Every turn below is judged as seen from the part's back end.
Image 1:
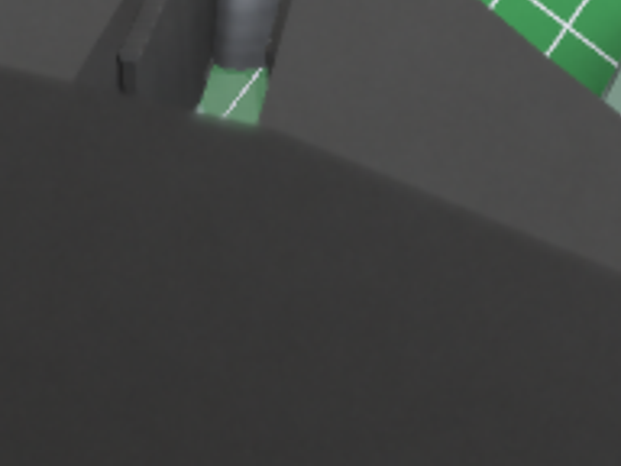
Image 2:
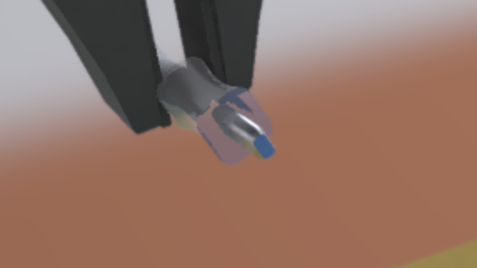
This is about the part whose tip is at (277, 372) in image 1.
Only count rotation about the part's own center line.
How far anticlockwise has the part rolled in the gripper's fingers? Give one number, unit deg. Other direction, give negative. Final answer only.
-18.4
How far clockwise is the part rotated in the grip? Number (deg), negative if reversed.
18.4
